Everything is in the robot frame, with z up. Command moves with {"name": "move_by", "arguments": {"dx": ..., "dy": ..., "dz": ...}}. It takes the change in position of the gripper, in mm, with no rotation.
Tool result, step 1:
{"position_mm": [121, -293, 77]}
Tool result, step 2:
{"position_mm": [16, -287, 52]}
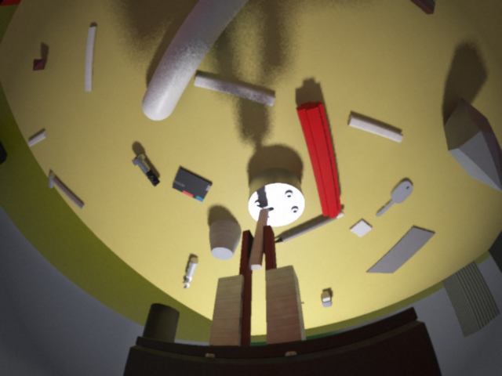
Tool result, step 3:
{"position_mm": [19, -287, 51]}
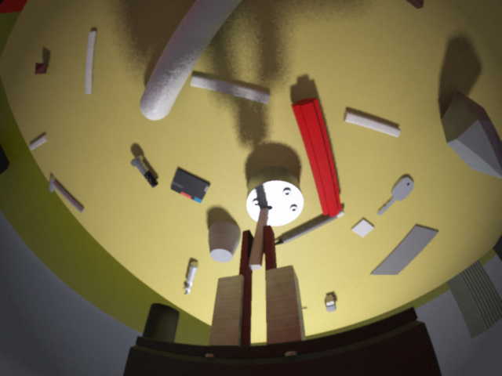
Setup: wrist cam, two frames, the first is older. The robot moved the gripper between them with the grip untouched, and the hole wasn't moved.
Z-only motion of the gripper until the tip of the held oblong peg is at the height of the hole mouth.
{"name": "move_by", "arguments": {"dx": 0, "dy": 0, "dz": -2}}
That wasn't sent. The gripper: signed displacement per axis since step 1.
[-102, 6, -26]
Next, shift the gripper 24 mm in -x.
{"name": "move_by", "arguments": {"dx": -24, "dy": 0, "dz": 0}}
